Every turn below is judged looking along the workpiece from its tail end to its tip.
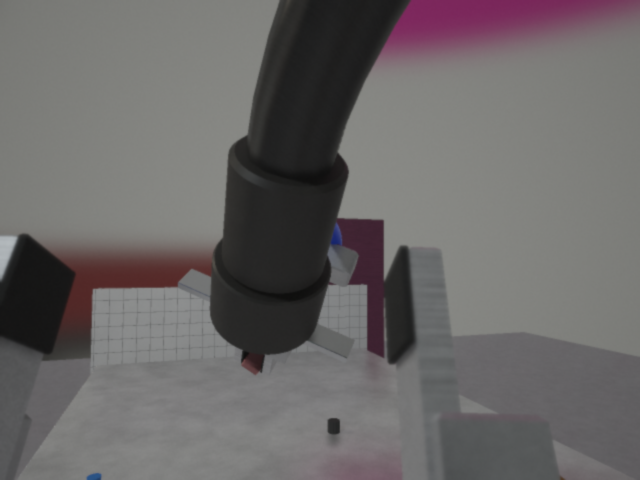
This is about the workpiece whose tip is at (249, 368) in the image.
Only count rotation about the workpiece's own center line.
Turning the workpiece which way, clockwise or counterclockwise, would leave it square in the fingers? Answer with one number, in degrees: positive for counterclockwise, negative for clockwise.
-18.6
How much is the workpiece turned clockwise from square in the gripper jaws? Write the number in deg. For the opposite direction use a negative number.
-18.6
